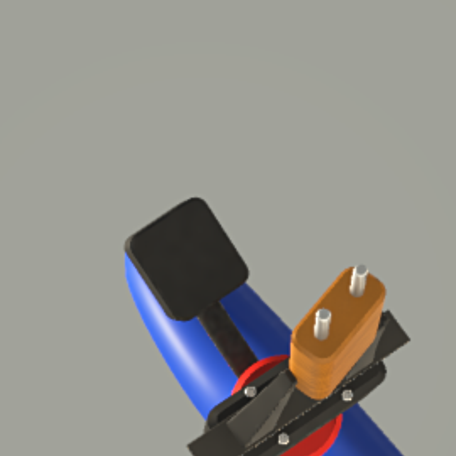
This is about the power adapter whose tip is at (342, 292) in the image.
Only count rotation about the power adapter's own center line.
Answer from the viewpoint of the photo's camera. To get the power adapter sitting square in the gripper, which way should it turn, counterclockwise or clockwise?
clockwise
